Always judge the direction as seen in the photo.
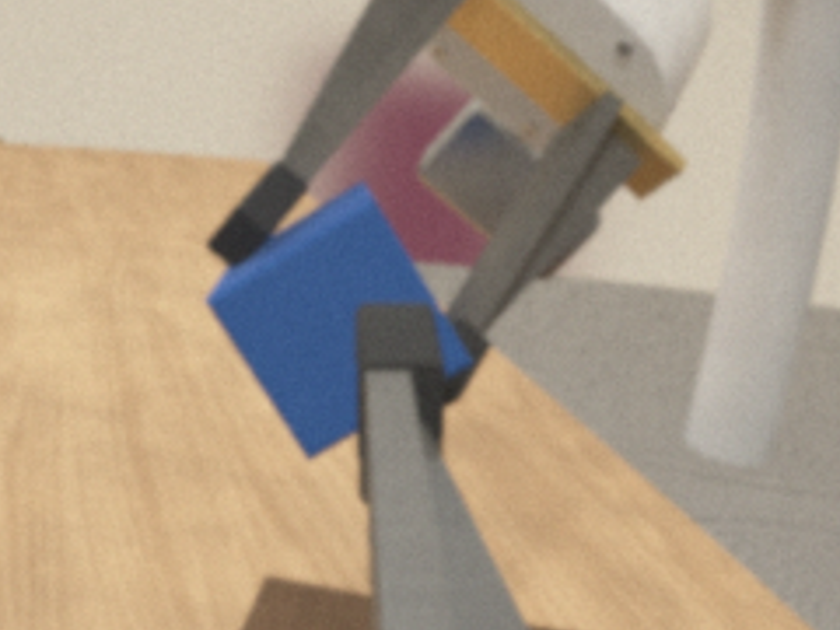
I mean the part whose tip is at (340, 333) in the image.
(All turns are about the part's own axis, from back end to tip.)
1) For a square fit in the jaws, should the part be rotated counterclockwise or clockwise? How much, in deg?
Counterclockwise, 17.7 degrees

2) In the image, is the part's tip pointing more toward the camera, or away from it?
Toward

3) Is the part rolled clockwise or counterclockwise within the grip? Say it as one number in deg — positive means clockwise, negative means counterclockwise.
17.7
